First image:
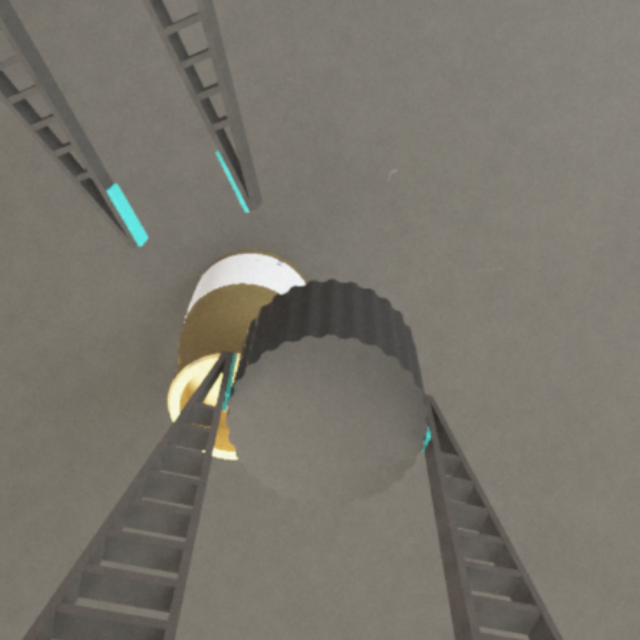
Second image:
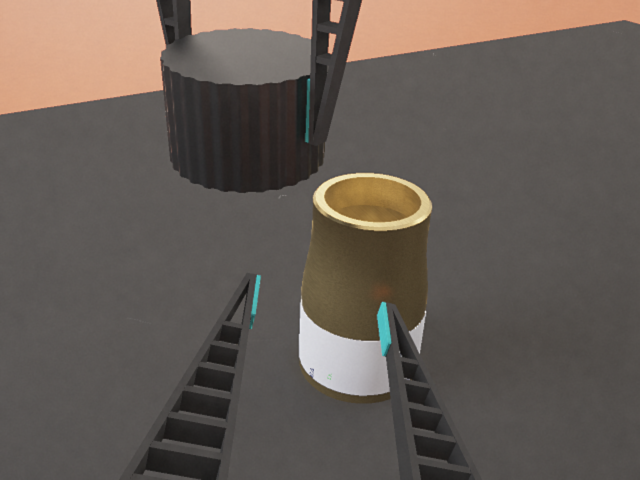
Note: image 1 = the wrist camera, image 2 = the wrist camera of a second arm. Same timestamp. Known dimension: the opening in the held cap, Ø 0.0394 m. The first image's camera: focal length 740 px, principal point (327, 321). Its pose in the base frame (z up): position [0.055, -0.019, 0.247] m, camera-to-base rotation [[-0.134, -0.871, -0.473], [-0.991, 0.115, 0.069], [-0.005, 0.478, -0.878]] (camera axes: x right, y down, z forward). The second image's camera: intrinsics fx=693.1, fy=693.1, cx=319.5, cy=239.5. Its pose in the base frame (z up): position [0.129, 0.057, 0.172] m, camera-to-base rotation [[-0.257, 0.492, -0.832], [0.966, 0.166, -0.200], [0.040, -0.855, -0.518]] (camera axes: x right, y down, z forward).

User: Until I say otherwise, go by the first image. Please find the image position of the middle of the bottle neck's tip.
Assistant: (232, 410)

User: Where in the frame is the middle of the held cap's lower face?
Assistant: (329, 359)

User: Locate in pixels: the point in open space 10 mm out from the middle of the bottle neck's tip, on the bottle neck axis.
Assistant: (228, 430)

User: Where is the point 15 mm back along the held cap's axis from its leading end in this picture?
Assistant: (328, 390)

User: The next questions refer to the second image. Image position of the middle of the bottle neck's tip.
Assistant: (372, 198)

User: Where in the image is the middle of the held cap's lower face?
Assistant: (248, 154)

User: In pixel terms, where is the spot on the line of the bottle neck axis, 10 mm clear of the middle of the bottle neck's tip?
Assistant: (375, 170)

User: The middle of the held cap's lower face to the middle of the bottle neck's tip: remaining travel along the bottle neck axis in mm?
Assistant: 21.6 mm

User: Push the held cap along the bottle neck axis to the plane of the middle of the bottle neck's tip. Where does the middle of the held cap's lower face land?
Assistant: (249, 220)

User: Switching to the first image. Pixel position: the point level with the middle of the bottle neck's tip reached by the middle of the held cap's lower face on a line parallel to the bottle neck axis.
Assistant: (329, 318)

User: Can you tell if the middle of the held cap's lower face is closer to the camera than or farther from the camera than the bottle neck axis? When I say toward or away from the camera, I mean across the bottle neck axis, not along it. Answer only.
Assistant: Closer

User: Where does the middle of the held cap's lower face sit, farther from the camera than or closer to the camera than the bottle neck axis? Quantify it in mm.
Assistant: 34.2 mm closer

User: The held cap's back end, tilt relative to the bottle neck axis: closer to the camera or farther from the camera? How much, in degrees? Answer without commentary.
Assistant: 3° closer

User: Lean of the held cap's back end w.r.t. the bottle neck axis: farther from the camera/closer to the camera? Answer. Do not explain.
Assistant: Closer
